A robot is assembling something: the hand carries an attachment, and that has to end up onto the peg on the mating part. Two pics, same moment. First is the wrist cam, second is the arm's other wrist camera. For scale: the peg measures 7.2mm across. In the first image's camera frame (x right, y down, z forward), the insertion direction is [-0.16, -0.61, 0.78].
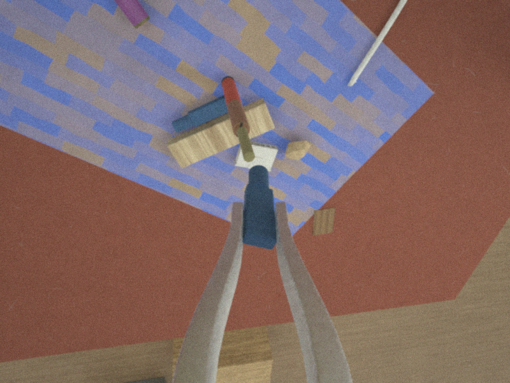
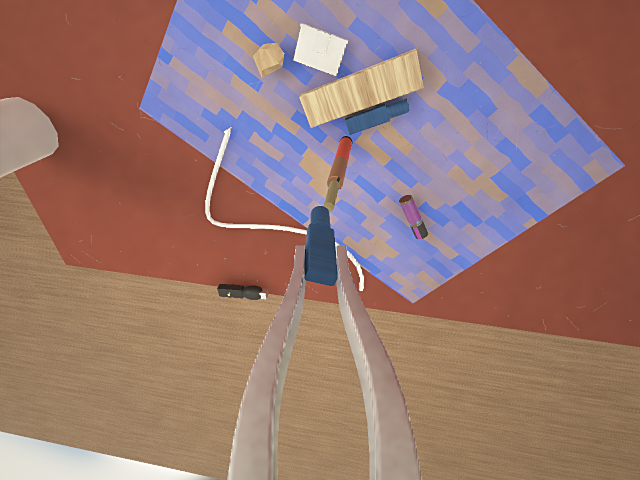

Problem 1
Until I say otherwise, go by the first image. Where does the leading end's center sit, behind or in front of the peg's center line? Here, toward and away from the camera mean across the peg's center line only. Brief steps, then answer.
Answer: The first image: leading end at [258, 173], peg at [249, 158]
The second image: leading end at [320, 213], peg at [328, 208]
Let g be the gap along the axis, d the offset away from the first image's camera, and s the offset to the right in the first image
s ≈ 2.6 mm
In the first image it looks 9.6 mm out along the axis: 0.55 g + 0.84 d - 0.01 s = 9.6
In the second image it looks 4.4 mm out along the axis: 0.51 g - 0.78 d + 0.37 s = 4.4
Solving: g = 12.1 mm, d = 3.5 mm
Answer: behind

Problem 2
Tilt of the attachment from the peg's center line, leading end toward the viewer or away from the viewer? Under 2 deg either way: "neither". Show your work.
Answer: If it were straight, the attachment would be seen about 36° from end-on
It's seen about 33° from end-on
Its rear end leans 36 - 33 = 3° toward the viewer, so its leading end points away from the viewer
Answer: away
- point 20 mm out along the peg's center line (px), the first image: [255, 177]
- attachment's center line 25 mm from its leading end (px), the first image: [258, 199]
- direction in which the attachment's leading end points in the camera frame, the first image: [0.00, -0.59, 0.80]
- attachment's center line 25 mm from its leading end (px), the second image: [320, 238]
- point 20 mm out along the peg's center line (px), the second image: [323, 225]
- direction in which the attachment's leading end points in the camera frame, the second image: [0.00, -0.59, 0.80]
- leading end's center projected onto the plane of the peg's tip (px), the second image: [323, 204]
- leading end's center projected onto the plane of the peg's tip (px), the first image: [255, 162]

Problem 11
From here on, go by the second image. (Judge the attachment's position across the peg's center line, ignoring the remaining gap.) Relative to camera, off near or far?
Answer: Near
